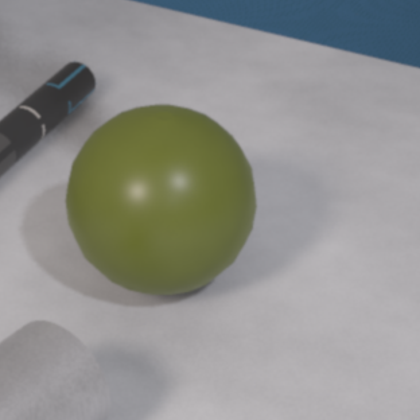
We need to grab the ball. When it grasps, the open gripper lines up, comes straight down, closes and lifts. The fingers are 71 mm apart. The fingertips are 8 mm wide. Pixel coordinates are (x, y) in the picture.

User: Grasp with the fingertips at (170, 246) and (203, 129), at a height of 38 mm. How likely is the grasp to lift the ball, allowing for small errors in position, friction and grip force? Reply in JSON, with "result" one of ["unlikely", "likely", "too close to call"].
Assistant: {"result": "likely"}
